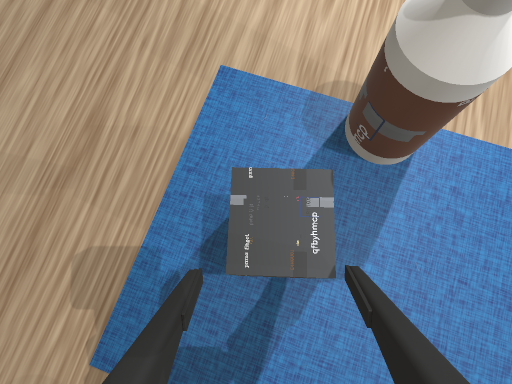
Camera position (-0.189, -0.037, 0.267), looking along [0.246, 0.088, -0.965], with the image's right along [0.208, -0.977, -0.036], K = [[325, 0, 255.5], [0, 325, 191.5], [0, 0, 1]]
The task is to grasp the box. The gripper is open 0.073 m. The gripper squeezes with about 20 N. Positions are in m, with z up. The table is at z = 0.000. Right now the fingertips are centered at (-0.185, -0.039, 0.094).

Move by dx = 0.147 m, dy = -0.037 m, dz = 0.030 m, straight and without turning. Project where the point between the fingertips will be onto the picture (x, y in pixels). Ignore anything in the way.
(398, 6)

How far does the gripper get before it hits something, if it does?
About 0.104 m
